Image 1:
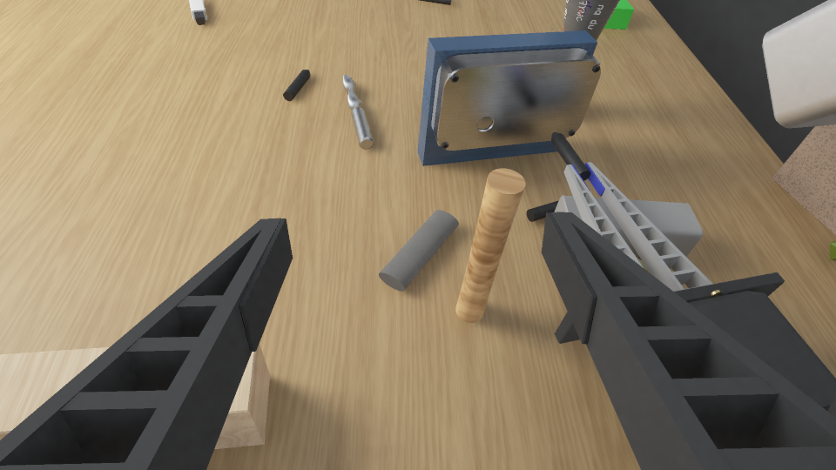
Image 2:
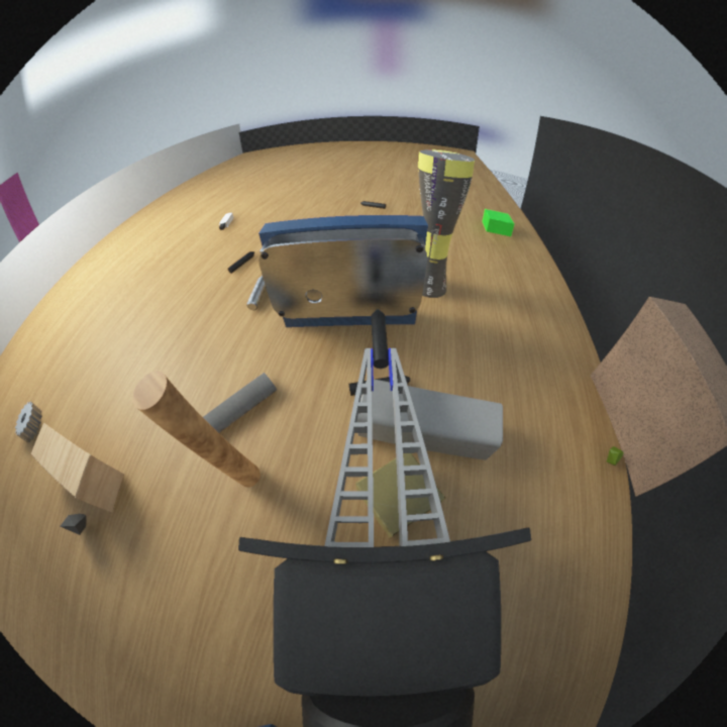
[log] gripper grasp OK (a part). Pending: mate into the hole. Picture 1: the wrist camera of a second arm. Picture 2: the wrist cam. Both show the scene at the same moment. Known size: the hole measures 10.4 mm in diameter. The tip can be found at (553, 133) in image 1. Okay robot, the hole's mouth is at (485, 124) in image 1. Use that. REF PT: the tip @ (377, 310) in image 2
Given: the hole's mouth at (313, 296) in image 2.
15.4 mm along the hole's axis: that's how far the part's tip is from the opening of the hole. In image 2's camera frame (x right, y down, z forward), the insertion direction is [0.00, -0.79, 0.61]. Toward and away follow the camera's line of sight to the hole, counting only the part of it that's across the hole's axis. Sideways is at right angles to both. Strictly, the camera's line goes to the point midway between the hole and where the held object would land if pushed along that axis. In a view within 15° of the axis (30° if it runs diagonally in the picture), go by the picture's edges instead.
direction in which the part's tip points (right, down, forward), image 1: [-0.25, -0.74, 0.63]
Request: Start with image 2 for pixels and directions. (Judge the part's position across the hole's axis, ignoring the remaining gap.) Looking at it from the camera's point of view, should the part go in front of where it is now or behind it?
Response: behind
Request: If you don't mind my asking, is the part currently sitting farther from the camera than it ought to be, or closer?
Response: closer
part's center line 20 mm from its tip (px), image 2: (379, 334)
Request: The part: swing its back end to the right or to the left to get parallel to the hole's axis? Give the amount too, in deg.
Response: 0°
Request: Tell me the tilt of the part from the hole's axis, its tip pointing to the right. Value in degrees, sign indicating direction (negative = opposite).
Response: 0
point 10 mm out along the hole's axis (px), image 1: (490, 133)
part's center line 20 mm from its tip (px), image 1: (567, 153)
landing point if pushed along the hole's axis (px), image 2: (376, 295)
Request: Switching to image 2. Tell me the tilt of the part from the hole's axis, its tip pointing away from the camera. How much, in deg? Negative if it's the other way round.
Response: 0
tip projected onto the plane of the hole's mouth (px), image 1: (544, 119)
